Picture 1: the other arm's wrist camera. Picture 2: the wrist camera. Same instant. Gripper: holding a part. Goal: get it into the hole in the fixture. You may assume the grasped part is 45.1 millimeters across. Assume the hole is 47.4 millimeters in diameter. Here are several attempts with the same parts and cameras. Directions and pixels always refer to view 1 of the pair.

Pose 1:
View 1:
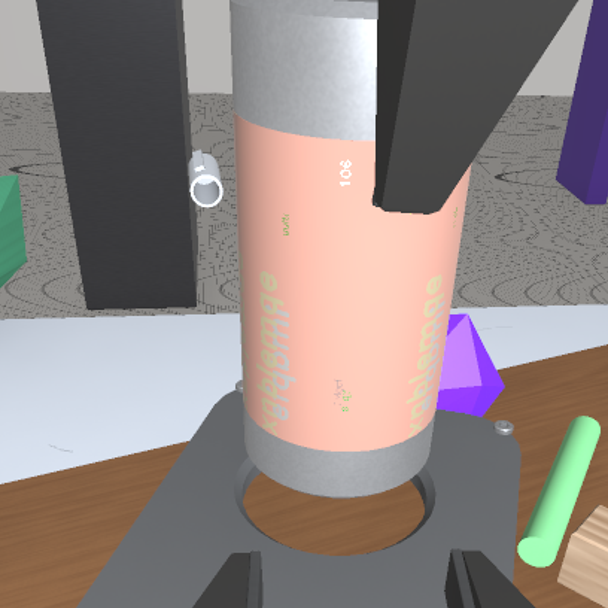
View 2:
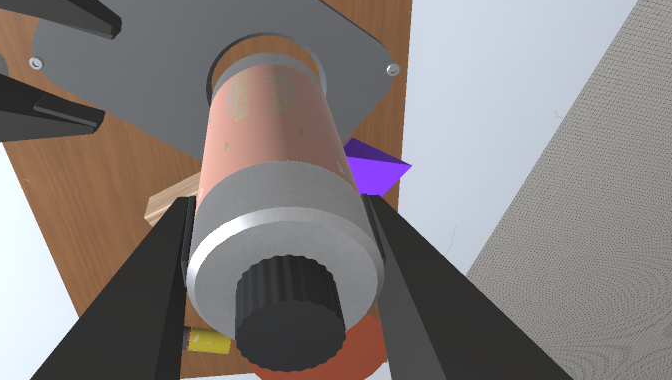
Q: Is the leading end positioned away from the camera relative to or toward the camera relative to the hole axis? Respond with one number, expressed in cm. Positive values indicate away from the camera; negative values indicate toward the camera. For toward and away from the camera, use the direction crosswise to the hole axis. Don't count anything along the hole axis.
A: 0.00
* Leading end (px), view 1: [336, 445]
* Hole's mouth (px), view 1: [334, 485]
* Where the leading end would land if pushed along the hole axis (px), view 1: [334, 485]
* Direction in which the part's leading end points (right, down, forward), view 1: [-0.03, 0.80, 0.60]

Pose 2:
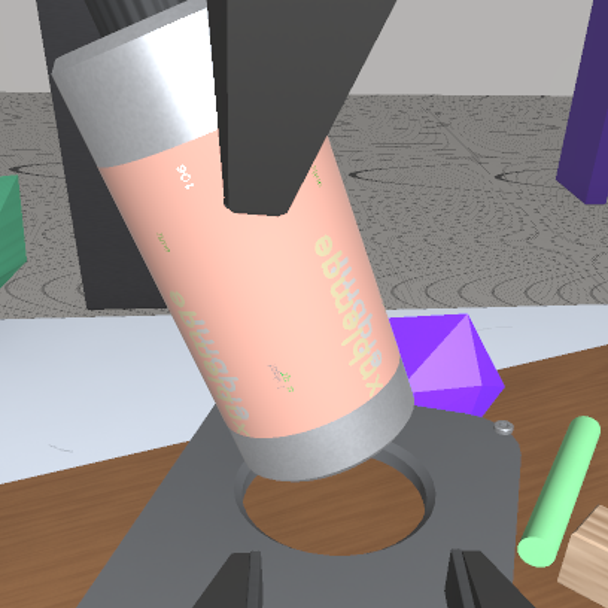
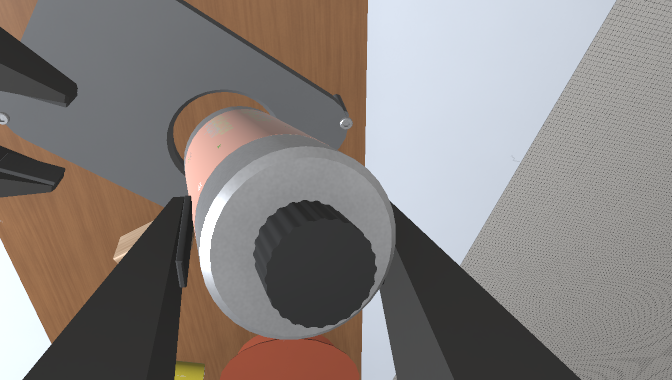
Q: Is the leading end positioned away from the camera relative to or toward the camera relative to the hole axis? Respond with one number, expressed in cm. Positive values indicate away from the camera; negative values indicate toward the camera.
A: 0.56
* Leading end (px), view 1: [329, 429]
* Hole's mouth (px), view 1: [334, 485]
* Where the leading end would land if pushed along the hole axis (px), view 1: [327, 472]
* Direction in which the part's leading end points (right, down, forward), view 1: [0.34, 0.78, 0.52]

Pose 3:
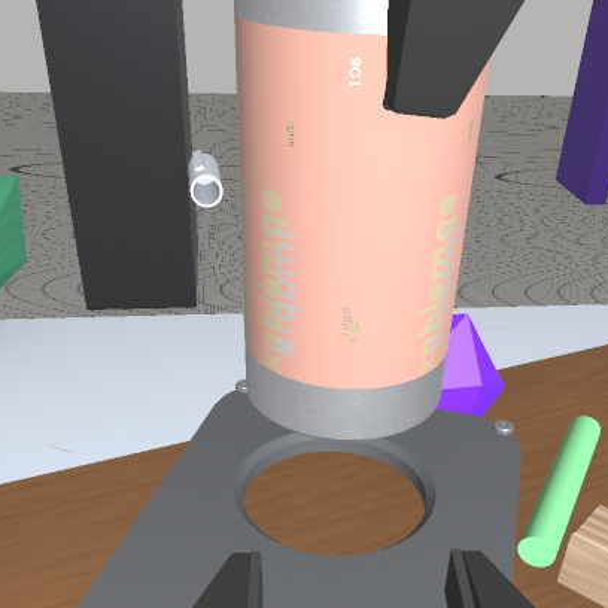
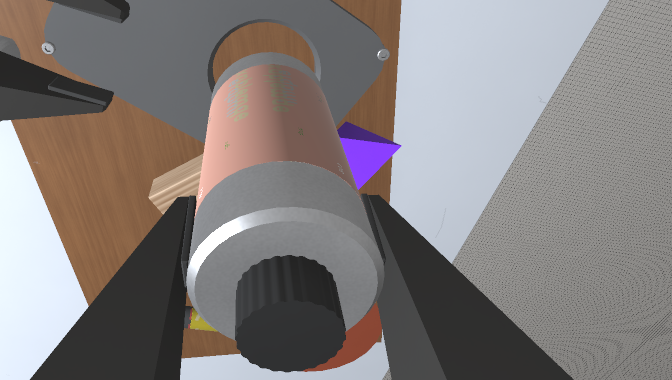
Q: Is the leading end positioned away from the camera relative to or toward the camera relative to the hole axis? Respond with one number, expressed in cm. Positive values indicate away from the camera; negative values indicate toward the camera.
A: 0.06
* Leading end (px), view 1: [343, 391]
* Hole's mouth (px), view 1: [334, 485]
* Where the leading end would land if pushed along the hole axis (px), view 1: [337, 484]
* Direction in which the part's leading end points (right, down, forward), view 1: [-0.03, 0.80, 0.60]
